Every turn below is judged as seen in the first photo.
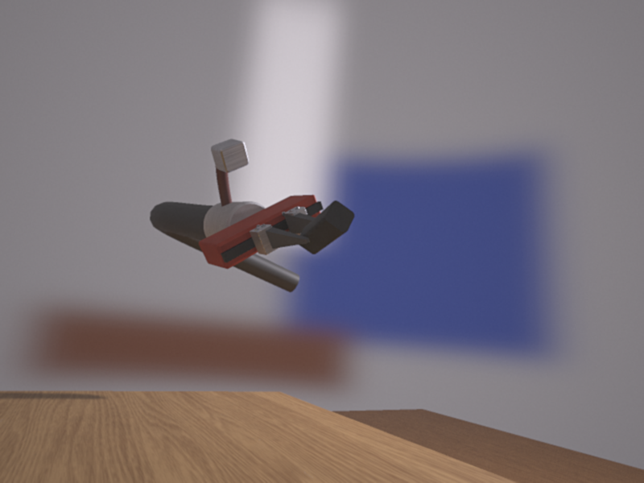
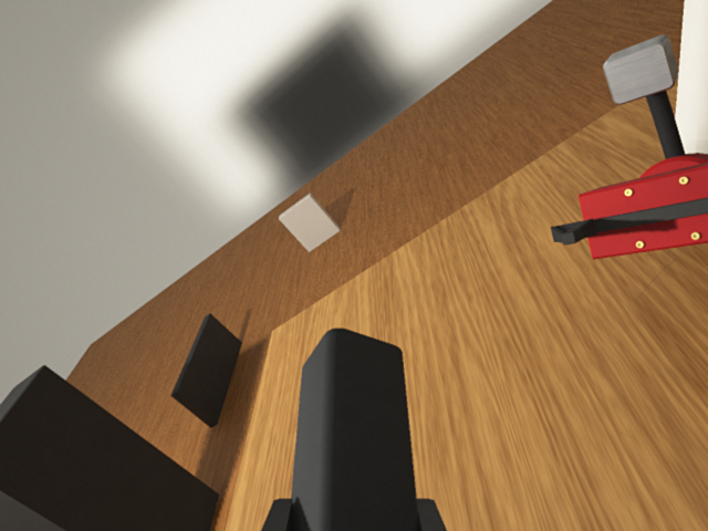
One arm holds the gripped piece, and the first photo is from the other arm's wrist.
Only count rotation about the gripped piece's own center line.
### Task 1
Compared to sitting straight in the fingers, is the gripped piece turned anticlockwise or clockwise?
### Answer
anticlockwise
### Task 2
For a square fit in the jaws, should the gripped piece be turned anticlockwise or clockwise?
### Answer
clockwise
